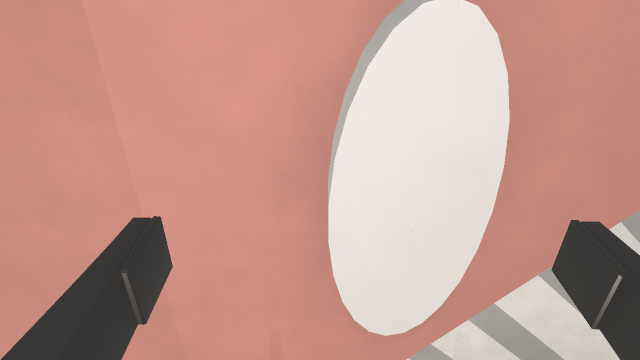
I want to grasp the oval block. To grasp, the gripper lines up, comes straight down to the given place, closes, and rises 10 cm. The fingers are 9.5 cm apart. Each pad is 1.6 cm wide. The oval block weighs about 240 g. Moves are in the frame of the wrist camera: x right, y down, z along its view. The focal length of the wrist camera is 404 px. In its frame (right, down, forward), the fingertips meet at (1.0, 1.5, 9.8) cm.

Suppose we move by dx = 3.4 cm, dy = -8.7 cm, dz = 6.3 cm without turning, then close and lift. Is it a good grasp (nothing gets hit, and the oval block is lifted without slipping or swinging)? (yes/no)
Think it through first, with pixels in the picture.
Open fingertips: (312, 0) and (550, 1)
Their height above the table: 0.6 cm
Way in: clear.
The fingers overlap it by 1.9 cm from their tips.
They meet a corner or a slope.
That's too steep for friction to hold.
Answer: no
